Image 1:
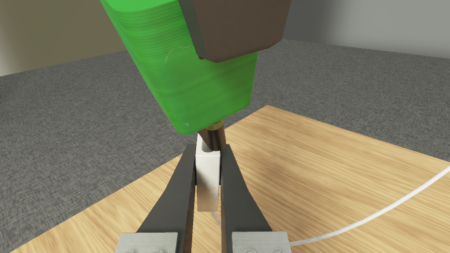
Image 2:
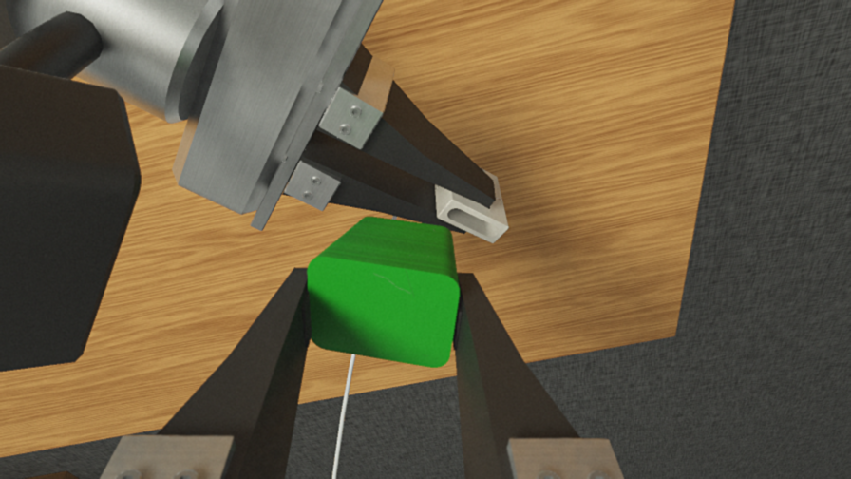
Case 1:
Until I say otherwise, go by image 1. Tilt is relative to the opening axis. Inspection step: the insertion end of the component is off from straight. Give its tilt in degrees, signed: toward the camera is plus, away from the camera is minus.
-17°
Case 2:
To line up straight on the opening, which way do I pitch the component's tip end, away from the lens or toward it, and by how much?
Toward the lens, 17°
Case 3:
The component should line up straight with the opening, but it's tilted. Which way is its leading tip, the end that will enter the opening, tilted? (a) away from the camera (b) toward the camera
a
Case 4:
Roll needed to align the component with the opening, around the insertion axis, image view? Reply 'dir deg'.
cw 28
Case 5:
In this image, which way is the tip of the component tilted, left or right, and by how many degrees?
Right, 9 degrees
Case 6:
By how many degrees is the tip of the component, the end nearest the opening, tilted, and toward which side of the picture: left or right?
9° to the right
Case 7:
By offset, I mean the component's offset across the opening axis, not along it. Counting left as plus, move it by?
-1.5 mm
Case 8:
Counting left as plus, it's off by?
1.5 mm
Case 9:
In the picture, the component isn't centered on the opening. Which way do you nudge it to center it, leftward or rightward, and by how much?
Rightward, 1.5 mm
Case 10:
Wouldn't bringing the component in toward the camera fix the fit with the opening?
No
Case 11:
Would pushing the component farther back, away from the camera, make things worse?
No
